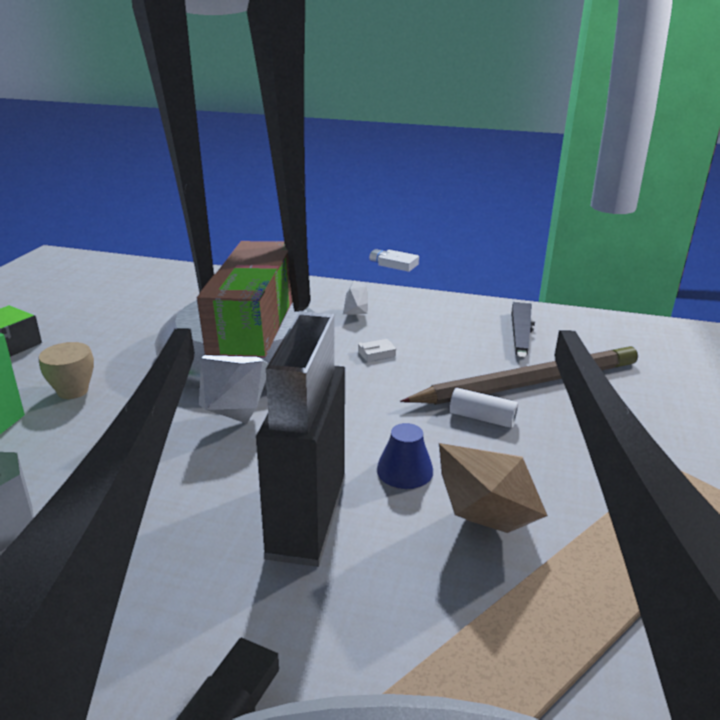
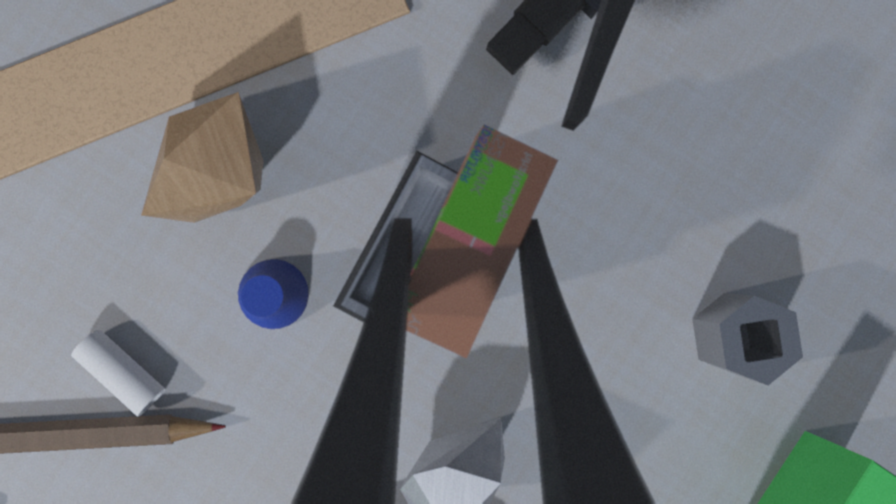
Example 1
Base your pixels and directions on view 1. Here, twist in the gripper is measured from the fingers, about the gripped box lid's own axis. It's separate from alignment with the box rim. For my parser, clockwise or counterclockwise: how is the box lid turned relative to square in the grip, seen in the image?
clockwise

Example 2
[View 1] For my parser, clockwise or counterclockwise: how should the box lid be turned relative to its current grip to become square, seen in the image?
counterclockwise

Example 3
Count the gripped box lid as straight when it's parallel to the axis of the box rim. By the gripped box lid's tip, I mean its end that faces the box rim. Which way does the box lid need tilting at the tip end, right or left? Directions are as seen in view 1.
Left

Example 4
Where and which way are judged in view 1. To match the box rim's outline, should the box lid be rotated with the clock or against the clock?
with

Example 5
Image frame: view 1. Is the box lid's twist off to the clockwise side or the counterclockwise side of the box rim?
counterclockwise

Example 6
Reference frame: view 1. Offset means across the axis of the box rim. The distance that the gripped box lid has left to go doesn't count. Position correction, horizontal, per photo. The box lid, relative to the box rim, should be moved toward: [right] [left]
Right

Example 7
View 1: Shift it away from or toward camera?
Away

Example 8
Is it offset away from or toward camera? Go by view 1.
Toward
